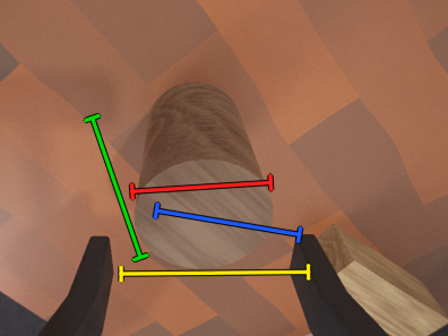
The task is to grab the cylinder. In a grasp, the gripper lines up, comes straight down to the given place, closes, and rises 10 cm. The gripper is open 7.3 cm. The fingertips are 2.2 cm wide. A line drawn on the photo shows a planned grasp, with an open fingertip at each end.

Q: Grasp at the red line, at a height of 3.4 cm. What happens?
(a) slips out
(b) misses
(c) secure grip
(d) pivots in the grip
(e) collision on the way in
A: c
